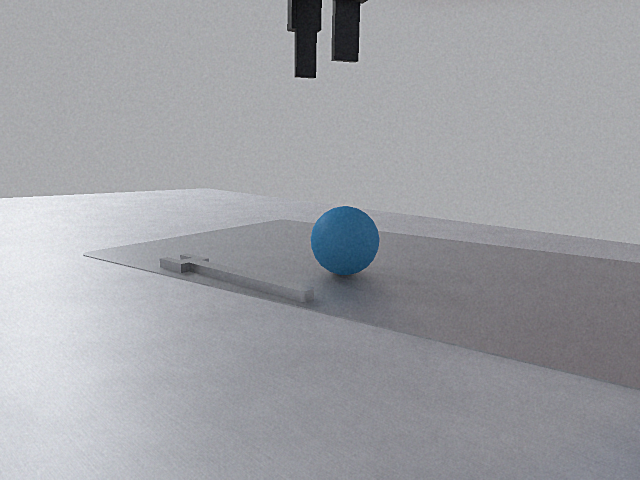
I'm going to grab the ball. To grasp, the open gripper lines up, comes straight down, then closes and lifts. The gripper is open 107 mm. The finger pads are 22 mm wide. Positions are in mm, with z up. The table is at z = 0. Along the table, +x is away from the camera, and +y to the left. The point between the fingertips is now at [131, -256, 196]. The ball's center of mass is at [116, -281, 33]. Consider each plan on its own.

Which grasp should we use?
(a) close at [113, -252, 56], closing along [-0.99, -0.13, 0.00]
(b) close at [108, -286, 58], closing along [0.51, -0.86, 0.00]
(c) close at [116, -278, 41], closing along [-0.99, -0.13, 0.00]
(c)

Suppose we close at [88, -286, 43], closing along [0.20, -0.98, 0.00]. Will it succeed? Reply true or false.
false

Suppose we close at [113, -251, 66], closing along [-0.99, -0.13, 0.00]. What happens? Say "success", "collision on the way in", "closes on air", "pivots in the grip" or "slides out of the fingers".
closes on air

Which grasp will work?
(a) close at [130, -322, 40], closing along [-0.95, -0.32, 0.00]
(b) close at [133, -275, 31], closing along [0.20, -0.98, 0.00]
(b)

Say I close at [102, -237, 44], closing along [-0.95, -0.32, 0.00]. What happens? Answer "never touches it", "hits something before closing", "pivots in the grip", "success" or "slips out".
never touches it

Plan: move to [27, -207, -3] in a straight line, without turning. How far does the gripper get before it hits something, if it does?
About 216 mm

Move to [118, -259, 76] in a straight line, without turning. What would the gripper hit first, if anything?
Nothing

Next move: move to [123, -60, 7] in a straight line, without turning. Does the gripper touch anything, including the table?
No
